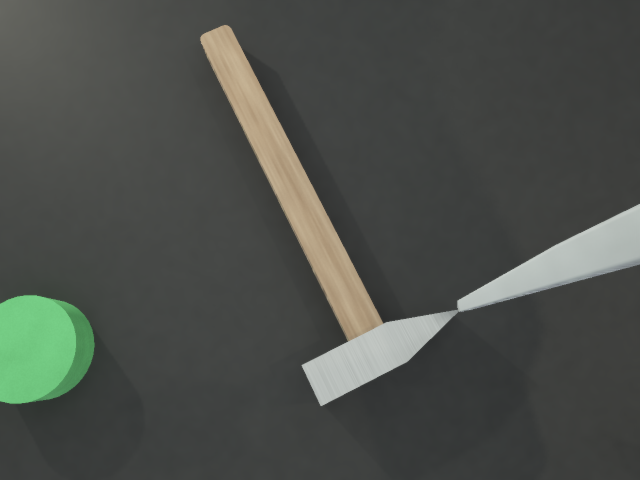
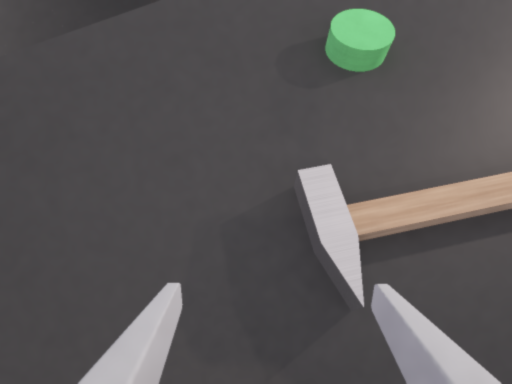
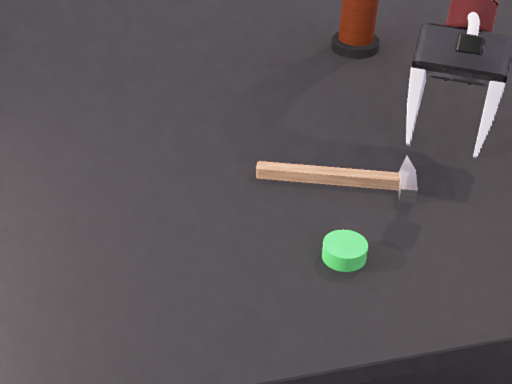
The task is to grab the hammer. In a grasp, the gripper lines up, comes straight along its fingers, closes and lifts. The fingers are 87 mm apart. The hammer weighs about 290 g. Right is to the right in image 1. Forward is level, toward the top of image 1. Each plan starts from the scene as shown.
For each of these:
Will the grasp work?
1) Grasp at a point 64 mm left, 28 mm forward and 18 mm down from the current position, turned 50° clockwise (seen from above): No
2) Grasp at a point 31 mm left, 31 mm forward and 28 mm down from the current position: Yes
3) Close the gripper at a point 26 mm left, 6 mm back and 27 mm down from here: No
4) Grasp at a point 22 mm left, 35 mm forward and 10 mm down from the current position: No
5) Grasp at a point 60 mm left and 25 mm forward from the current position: No
